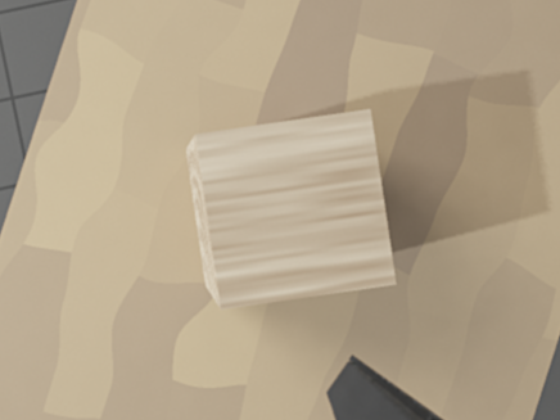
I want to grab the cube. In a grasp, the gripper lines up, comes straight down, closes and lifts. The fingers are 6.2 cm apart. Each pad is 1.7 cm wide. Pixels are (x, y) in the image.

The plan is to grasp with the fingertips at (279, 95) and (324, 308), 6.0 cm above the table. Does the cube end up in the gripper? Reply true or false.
false
